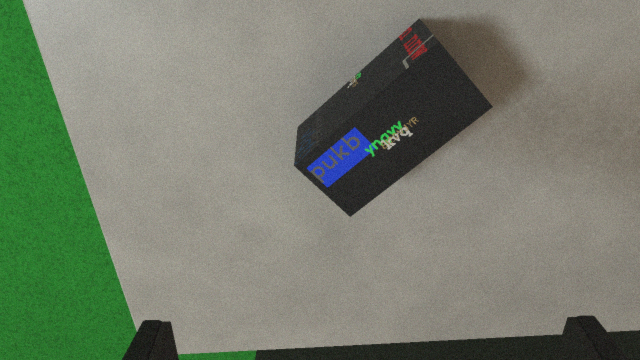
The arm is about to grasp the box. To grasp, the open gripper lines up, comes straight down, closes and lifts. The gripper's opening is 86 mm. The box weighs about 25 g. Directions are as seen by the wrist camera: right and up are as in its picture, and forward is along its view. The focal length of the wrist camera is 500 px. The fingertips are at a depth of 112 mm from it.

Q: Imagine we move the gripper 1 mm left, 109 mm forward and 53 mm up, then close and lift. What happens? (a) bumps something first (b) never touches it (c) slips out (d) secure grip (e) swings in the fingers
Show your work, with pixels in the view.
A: Open fingertips: (244, 140) and (439, 138)
Their height above the table: 19 mm
Way in: clear.
The fingers overlap it by 21 mm from their tips.
Width at the pads: 52 mm
Once gripped, the pads press on it about 10° from head-on.
Weight: about 25 g
Center of mass: (384, 118), 14 mm horizontally from the middle of where it's gripped
The pads can hold that.
Answer: d
